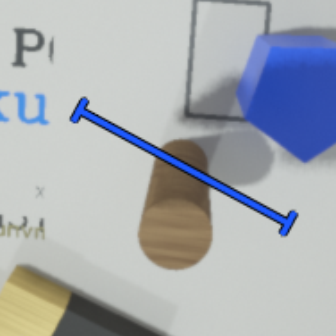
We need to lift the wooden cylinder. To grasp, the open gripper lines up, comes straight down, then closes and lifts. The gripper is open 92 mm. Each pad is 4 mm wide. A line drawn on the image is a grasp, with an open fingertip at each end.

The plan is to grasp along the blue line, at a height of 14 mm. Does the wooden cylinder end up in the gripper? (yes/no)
yes
